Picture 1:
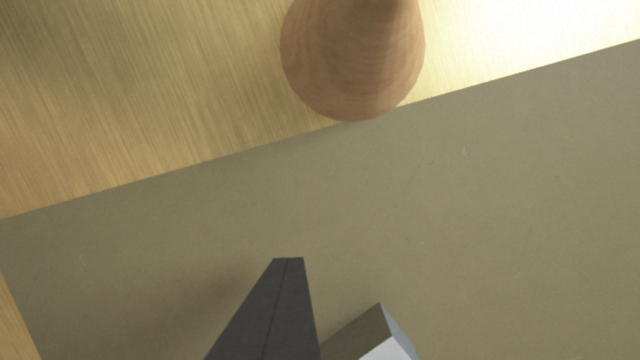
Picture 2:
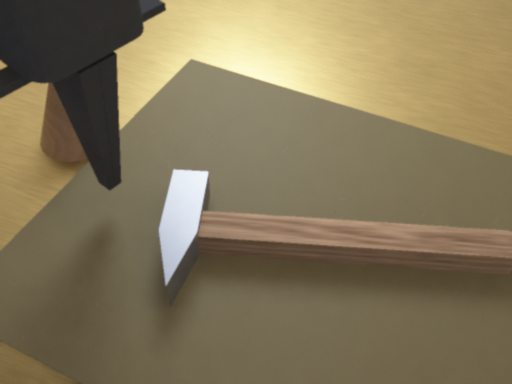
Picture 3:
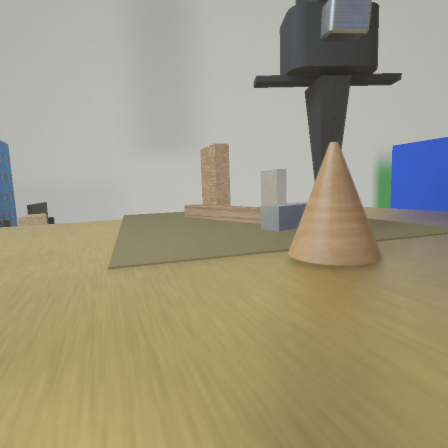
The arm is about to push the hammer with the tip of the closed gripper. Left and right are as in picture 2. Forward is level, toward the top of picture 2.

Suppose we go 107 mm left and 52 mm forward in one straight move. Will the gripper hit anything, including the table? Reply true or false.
false
